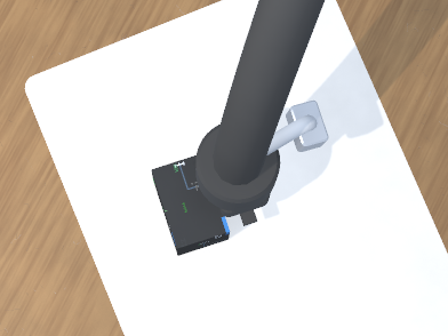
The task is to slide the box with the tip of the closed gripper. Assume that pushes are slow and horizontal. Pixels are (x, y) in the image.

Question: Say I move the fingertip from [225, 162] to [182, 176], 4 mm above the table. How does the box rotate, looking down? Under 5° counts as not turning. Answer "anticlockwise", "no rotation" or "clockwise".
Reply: anticlockwise
